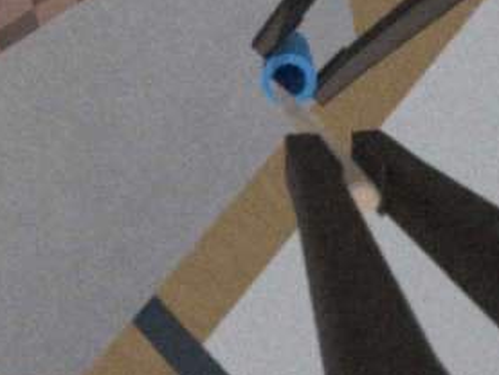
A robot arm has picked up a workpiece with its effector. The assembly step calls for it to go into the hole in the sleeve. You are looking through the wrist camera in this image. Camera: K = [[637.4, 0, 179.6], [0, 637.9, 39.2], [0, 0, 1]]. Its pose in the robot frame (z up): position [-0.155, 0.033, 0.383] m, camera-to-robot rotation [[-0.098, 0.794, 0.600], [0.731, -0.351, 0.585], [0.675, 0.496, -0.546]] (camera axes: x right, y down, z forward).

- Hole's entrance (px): [288, 80]
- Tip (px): [271, 81]
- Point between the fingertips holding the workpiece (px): [334, 155]
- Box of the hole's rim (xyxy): [271, 63, 306, 97]
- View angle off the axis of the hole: 15°
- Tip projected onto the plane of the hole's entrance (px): [271, 80]
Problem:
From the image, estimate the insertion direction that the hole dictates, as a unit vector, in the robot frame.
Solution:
[0.42, 0.74, -0.53]
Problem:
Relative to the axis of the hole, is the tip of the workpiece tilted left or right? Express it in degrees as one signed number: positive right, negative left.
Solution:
-11
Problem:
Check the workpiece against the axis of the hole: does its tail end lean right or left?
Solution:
Right
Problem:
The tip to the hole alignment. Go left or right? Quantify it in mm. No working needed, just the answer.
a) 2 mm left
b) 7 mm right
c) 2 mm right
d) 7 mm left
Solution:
b
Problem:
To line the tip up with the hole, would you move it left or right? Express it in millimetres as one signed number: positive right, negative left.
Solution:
7
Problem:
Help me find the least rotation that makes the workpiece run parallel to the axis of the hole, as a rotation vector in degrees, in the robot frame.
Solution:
[10, -2, 5]
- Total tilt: 11°
